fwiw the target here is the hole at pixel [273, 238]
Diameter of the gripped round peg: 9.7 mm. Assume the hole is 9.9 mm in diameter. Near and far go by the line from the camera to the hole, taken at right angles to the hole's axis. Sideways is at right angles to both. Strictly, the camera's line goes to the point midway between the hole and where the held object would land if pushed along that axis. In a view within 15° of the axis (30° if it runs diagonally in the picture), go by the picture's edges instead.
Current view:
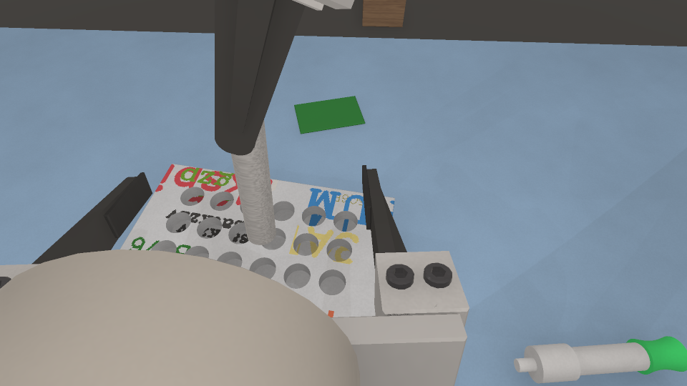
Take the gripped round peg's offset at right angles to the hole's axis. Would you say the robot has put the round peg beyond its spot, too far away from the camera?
No

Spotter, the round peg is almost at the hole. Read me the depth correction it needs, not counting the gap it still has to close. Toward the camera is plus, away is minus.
-7 mm

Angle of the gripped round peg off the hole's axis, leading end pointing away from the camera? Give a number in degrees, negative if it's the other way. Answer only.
-8

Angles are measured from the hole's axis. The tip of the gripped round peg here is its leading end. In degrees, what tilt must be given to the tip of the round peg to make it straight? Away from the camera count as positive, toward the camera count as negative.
+8°
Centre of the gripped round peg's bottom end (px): (261, 233)
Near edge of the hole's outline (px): (276, 249)
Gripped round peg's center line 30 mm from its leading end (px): (251, 167)
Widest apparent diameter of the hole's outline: 26 px
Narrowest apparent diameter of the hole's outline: 22 px
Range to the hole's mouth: 14.7 cm
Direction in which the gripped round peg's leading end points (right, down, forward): [-0.07, 0.71, 0.70]
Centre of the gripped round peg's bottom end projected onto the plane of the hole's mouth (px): (270, 256)
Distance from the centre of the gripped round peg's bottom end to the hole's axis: 8 mm
